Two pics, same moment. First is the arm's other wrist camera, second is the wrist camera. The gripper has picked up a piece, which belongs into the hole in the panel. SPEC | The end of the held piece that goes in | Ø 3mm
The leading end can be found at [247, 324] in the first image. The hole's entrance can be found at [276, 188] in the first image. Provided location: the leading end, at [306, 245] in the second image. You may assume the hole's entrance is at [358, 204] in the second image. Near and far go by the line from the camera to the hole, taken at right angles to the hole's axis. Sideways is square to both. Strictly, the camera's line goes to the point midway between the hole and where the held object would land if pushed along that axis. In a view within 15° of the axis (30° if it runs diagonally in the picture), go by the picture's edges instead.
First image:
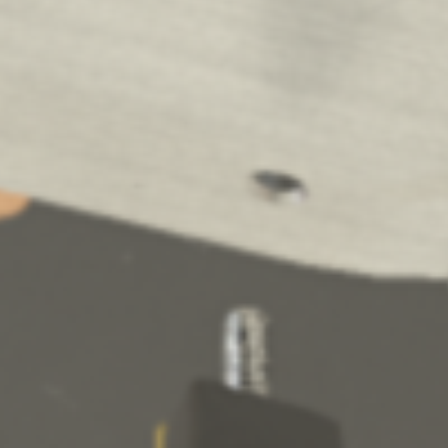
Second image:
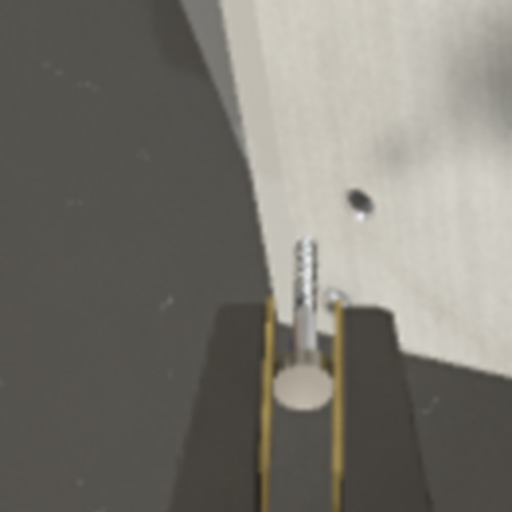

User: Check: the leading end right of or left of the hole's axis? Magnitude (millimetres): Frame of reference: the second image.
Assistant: left, 1.7 mm
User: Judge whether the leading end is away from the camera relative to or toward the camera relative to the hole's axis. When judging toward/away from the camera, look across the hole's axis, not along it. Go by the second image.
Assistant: away
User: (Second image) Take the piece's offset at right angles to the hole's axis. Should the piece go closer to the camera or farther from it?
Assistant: Closer
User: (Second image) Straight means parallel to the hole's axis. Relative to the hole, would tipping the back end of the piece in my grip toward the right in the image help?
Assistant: No
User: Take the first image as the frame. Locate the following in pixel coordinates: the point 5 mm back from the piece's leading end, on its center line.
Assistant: [246, 368]
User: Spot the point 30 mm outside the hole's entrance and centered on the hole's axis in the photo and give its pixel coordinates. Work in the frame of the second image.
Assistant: [242, 344]
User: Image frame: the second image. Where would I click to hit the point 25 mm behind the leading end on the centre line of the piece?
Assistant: [303, 386]
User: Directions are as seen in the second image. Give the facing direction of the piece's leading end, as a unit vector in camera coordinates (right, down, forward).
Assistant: [-0.01, -0.64, 0.77]
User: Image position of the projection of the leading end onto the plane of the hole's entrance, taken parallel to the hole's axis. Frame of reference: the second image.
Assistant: [343, 202]
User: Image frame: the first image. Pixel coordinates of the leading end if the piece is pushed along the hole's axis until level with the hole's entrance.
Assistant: [271, 201]
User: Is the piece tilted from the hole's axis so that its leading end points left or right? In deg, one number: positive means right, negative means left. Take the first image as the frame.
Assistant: -7
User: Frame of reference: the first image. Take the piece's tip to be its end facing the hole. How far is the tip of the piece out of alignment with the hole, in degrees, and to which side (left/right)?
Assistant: 7 degrees, left
